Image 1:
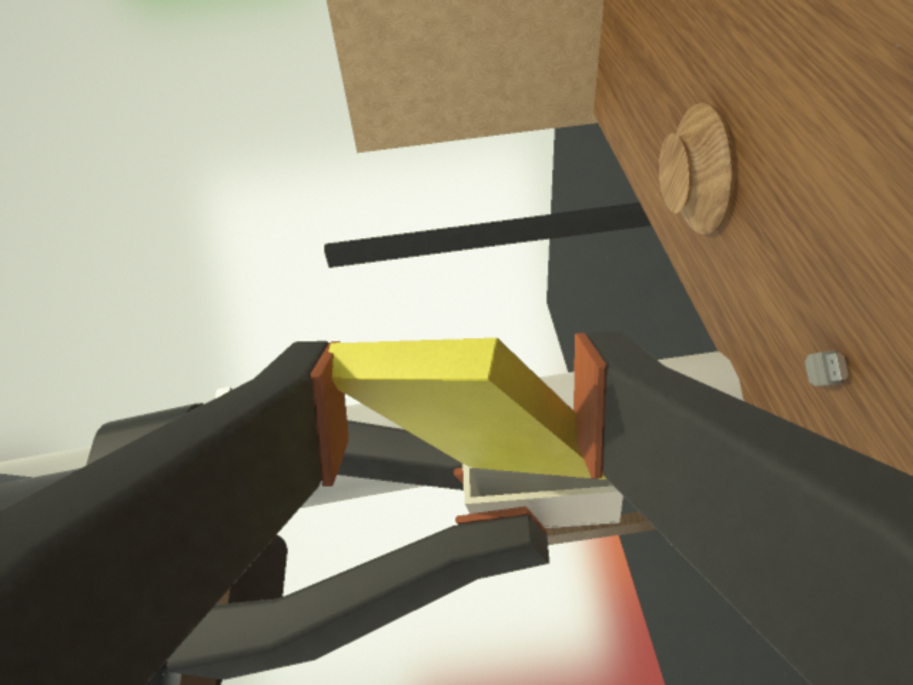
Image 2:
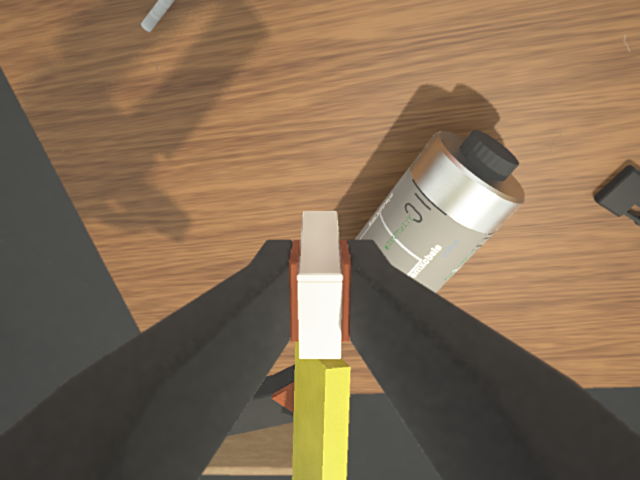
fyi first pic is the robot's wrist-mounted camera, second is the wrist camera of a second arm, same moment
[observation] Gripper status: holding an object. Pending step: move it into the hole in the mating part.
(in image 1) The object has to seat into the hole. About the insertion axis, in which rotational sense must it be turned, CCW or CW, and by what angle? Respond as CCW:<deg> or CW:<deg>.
CCW:16
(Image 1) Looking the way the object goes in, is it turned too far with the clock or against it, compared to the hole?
With it
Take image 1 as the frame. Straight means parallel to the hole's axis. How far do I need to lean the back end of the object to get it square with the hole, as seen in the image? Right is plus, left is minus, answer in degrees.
20°
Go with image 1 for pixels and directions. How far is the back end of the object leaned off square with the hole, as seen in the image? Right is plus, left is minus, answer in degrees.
-20°
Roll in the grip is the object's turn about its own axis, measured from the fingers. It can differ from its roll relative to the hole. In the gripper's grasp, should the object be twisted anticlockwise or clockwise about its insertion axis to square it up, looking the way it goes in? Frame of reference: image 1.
Anticlockwise
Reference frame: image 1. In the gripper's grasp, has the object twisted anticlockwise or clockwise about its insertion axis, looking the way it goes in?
Clockwise
